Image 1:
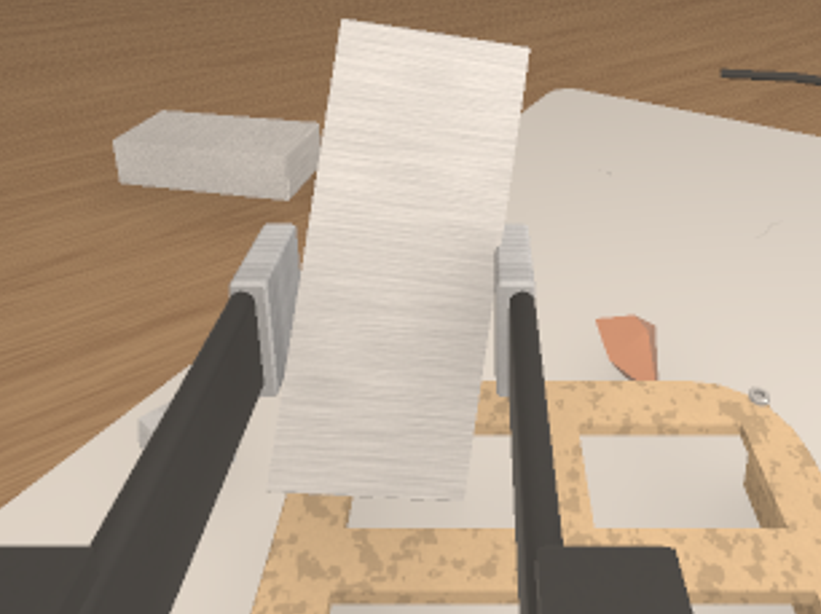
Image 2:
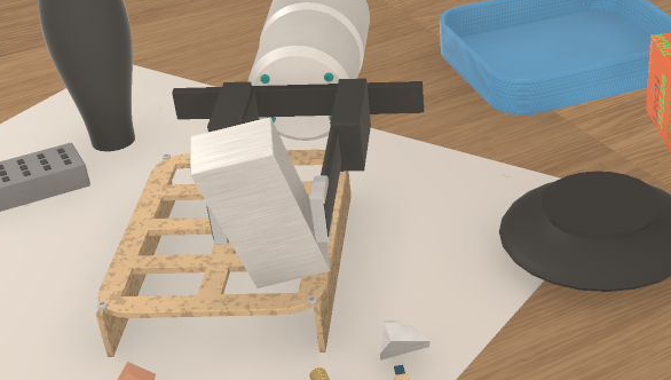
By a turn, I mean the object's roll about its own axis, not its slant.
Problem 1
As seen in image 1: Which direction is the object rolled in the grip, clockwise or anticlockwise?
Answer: Anticlockwise

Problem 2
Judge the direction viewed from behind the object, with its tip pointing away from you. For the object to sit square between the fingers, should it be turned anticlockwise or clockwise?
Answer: Clockwise

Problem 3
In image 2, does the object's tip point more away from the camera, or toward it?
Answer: Away

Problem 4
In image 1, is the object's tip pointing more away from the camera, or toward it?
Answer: Away

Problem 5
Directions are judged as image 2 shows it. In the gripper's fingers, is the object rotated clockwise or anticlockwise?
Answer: Anticlockwise

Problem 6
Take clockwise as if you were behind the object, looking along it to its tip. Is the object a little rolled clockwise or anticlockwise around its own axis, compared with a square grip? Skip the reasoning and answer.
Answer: Anticlockwise
